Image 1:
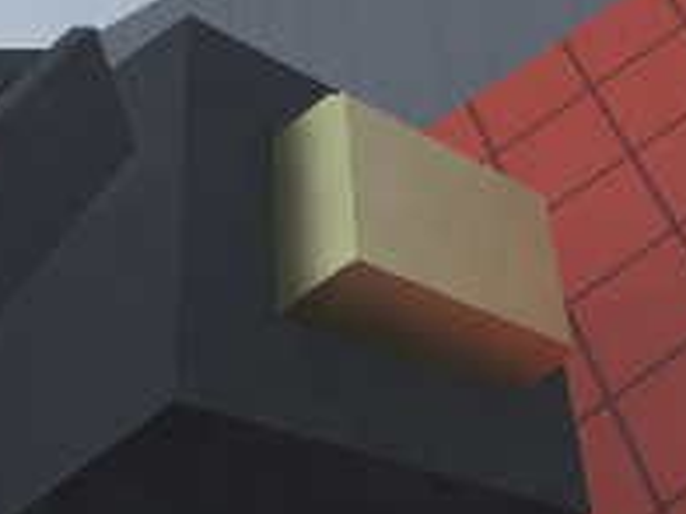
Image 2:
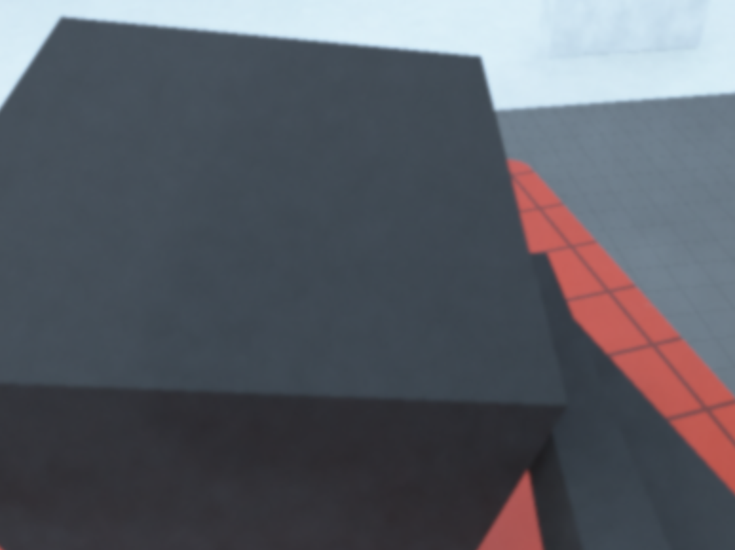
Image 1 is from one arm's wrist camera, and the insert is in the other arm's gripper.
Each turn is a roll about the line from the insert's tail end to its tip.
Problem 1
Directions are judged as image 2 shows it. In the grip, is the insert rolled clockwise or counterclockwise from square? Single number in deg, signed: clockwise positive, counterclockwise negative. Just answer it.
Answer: 7.4
